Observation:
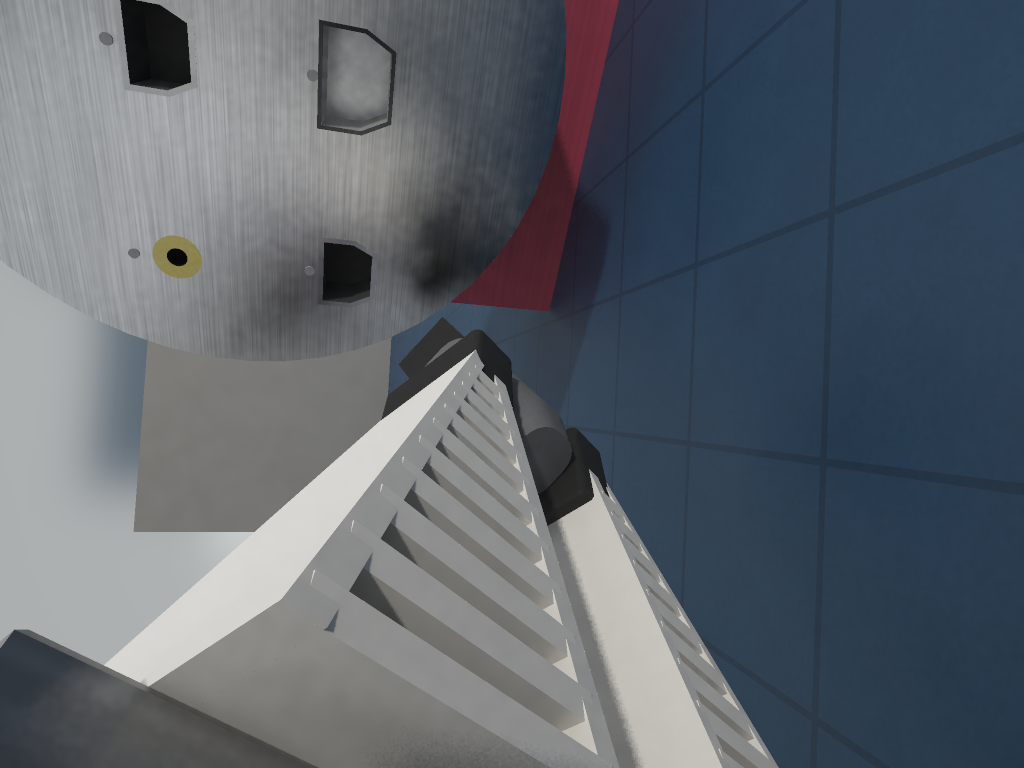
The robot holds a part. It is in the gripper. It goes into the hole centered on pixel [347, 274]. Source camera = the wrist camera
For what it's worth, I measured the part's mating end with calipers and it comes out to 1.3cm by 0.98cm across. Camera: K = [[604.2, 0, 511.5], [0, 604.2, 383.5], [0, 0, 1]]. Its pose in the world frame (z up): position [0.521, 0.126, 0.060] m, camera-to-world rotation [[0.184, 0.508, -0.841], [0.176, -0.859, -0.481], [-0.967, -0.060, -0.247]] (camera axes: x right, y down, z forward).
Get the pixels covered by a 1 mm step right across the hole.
4.7

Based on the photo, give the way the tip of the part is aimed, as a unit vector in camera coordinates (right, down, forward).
[-0.45, -0.42, 0.79]

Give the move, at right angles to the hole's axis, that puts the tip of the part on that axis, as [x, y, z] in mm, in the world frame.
[0.0, 8.1, 18.8]

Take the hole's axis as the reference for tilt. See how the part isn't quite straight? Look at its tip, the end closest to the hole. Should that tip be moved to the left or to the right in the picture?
Right

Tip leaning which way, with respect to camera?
Away from the camera.

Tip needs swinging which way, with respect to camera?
Toward the camera.

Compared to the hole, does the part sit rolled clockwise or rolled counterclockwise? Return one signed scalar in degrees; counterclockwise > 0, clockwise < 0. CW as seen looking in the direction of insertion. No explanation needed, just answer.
-40

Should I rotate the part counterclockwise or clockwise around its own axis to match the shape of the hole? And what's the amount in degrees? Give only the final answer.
counterclockwise, 40 degrees

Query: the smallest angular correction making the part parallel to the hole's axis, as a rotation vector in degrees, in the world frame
[0, -15, -6]

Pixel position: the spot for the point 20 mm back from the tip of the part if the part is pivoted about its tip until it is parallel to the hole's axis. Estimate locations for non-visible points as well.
(444, 406)

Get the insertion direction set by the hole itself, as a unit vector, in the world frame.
[-1.00, 0.00, 0.00]

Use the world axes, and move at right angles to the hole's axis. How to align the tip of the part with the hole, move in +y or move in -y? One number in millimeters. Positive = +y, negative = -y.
8.1

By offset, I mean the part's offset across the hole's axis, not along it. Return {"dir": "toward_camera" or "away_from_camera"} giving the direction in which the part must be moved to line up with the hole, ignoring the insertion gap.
{"dir": "toward_camera"}

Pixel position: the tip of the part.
(436, 353)

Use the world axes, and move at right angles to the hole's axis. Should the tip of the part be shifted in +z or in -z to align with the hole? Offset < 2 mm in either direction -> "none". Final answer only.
+z

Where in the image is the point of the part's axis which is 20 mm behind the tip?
(475, 396)
